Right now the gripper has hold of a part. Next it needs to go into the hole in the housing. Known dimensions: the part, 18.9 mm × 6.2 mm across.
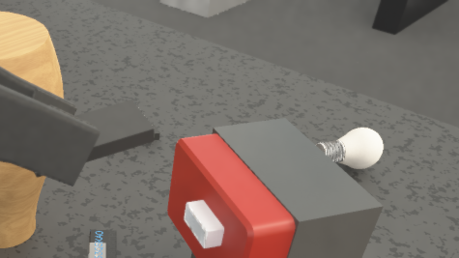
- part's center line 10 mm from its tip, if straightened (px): (118, 123)

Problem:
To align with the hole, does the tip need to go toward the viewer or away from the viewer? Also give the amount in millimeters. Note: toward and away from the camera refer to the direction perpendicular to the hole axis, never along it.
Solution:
34.6 mm away

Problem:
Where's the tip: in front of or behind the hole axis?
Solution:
in front
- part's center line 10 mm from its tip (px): (119, 127)
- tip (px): (143, 120)

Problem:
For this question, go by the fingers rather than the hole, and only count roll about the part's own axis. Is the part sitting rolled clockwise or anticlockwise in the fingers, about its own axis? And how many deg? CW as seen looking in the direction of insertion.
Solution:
20° clockwise

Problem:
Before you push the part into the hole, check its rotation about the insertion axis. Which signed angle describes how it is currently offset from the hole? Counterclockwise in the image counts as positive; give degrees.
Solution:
-9°
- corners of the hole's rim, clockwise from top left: (187, 207), (204, 232), (202, 244), (185, 218)
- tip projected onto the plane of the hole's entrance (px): (215, 110)

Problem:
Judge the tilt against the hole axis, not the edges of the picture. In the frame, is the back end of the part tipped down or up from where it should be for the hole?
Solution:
down

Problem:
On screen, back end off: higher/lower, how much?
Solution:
Lower, 9°
